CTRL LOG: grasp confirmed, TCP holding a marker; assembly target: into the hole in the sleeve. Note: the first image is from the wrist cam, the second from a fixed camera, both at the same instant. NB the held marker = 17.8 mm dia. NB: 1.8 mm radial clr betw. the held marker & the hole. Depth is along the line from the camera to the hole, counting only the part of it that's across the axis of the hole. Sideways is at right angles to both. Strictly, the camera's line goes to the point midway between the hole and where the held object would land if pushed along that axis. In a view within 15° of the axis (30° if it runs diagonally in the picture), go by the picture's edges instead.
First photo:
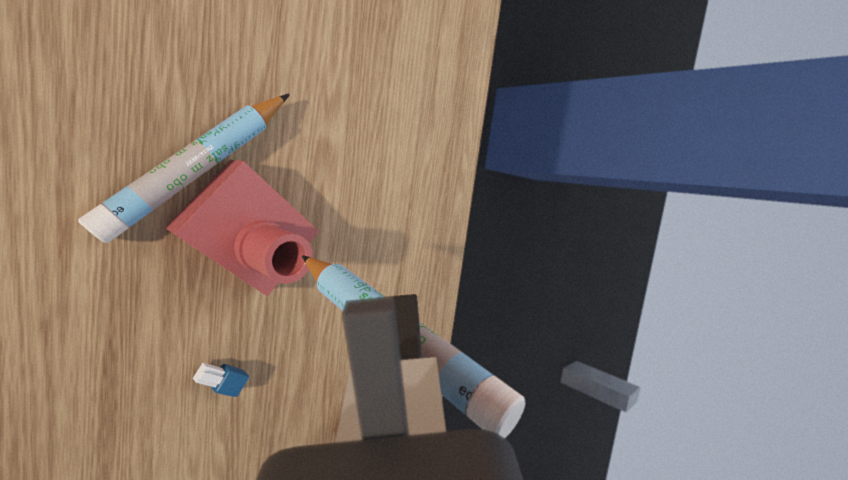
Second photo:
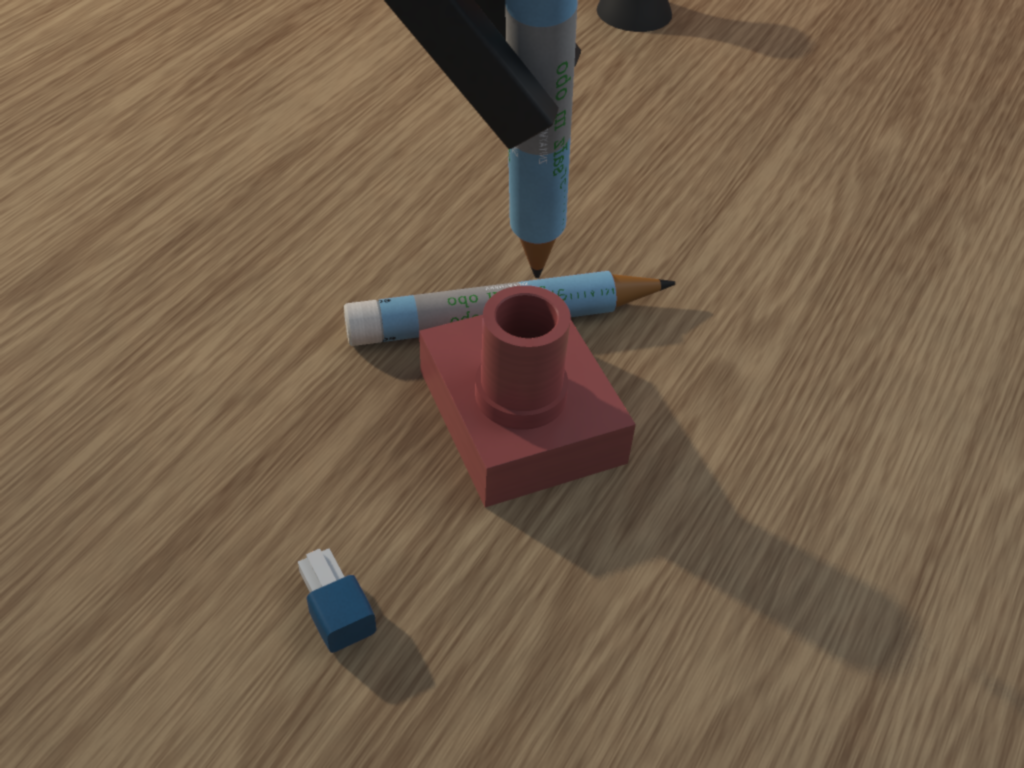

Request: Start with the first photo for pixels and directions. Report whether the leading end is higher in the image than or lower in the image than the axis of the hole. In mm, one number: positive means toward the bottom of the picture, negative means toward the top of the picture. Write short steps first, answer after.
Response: Leading end at (303, 256), hole at (289, 258)
Gap along the axis ≈ 14.7 mm
Pushed straight in, it lands at (291, 251)
Its miss has a component of 7.6 px toward the top of the picture
Scale that way ≈ 1.69 px/mm
Offset = 7.6 / 1.69 = 4.5 mm
Answer: -4.5
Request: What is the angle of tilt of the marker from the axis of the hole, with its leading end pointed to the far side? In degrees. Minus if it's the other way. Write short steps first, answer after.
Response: If it were straight, the marker would be seen about 31° from end-on
It's seen about 40° from end-on
Its tail end leans 40 - 31 = 9° to the far side, so its leading end points to the near side
Answer: -9
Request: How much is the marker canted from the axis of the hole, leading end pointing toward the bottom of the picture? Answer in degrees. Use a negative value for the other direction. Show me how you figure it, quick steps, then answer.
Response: Leading end at (303, 256)
50 mm back along its center line: (354, 296)
If it were straight, that would be at (353, 278)
The difference has a component of 16.4 px toward the bottom of the picture
At about 2.05 px/mm, that's 16.4 / 2.05 = 8.0 mm
Its tail end leans asin(8.0 / 50) = 9° that way, so its leading end points toward the top of the picture
Answer: -9
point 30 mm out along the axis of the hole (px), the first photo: (315, 270)
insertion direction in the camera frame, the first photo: [-0.70, -0.19, 0.69]
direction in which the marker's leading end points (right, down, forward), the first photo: [-0.70, -0.38, 0.60]
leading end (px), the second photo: (537, 276)
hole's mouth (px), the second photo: (526, 315)
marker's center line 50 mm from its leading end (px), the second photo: (538, 178)
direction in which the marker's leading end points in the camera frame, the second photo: [0.01, 0.50, 0.86]
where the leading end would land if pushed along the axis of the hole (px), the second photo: (534, 307)
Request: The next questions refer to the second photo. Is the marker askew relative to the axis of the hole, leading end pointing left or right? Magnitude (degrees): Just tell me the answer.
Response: right, 2°
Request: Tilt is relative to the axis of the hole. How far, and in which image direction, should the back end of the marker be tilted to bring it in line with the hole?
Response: 2° to the right
